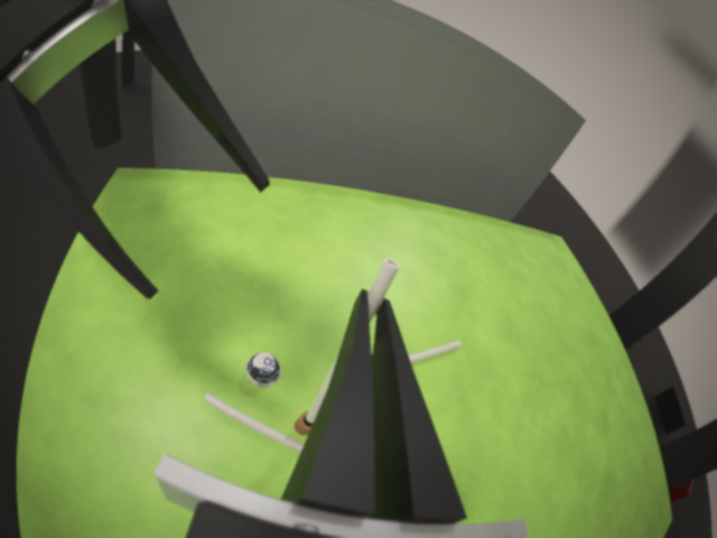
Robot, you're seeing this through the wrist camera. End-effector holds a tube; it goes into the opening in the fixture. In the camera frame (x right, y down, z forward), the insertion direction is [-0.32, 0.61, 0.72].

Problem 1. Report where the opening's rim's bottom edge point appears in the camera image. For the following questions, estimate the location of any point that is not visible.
[309, 426]
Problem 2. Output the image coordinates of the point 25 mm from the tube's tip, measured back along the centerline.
[321, 399]
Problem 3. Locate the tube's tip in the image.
[311, 418]
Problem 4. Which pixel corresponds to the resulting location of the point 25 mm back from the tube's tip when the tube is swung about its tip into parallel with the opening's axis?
[318, 411]
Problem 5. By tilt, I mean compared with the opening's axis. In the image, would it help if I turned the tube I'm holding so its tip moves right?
Yes
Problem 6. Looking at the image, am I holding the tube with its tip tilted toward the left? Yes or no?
Yes
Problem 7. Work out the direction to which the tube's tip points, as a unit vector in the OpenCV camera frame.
[-0.37, 0.83, 0.42]
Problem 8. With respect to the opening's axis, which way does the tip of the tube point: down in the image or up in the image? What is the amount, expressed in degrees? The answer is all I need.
21° down
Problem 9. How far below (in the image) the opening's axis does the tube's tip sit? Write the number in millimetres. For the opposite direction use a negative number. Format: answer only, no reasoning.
-1
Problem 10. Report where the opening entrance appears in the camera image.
[310, 420]
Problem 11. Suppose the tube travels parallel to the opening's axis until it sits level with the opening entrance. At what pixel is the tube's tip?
[310, 418]
